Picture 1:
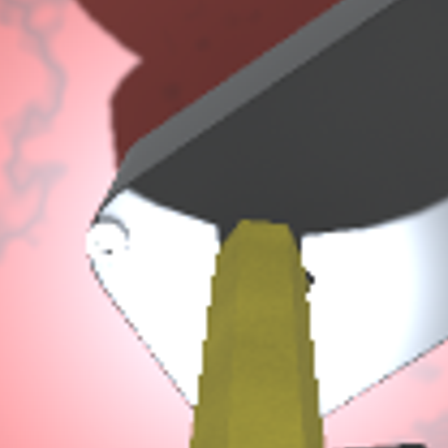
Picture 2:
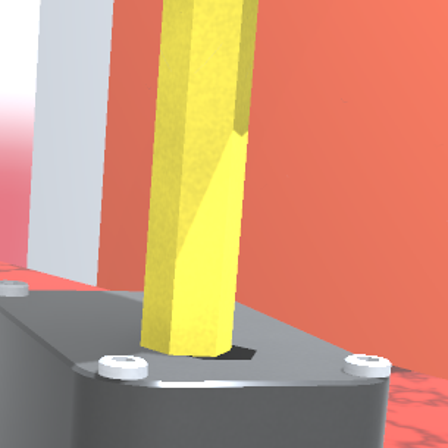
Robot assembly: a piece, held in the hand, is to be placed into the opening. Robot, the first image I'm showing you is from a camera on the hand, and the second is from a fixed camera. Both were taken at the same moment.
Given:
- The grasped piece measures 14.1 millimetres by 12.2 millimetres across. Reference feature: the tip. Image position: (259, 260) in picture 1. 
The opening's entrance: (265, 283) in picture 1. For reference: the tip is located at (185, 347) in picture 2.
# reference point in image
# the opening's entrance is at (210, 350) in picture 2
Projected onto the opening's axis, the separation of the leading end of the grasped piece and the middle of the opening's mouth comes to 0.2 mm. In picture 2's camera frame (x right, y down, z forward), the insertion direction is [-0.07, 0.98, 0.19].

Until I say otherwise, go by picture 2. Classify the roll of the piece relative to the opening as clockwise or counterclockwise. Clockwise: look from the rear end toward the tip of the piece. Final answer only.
clockwise
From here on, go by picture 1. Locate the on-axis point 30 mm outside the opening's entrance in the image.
(266, 347)
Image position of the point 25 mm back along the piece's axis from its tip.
(259, 309)
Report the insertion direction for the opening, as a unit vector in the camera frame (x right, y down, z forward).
[0.03, -0.28, 0.96]
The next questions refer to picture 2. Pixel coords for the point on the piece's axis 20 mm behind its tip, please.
(195, 218)
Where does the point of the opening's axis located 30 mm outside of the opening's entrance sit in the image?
(225, 154)
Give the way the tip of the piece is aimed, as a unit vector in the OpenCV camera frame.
[-0.07, 0.98, 0.19]
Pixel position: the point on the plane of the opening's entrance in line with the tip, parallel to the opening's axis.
(185, 348)
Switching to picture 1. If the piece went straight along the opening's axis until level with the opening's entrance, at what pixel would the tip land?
(259, 260)
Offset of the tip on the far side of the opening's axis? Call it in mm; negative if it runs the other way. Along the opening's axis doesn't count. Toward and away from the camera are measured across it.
-3.7
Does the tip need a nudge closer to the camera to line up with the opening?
no
